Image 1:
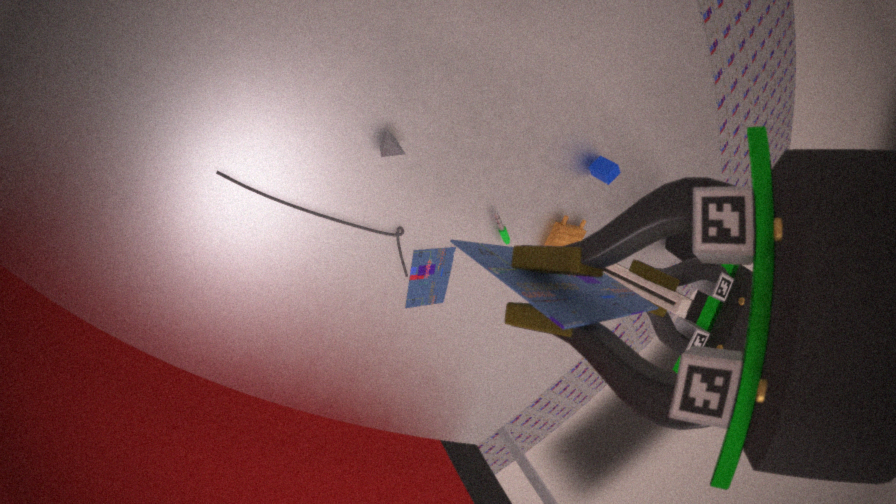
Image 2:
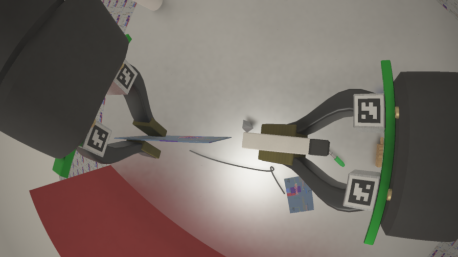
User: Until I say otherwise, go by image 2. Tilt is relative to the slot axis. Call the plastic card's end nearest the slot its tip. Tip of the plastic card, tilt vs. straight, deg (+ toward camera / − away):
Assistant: 1.5°

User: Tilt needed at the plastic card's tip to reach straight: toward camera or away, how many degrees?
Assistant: Away, 1.5°

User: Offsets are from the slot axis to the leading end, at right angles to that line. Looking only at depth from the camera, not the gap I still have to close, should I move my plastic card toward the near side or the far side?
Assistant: Toward the near side.

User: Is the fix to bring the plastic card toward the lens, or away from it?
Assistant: Toward the lens, 2.2 mm.

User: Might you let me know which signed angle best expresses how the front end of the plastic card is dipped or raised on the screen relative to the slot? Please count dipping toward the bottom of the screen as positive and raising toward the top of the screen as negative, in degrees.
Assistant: -4.9°

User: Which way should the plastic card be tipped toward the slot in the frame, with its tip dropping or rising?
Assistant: dropping

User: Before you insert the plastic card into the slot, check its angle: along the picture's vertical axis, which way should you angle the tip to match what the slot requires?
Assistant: Down

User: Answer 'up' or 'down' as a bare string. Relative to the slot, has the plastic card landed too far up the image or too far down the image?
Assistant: down

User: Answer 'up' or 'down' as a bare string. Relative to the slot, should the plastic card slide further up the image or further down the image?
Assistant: up

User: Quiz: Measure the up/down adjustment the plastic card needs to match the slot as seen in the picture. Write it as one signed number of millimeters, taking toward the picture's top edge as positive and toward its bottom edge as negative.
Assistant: +1.2 mm
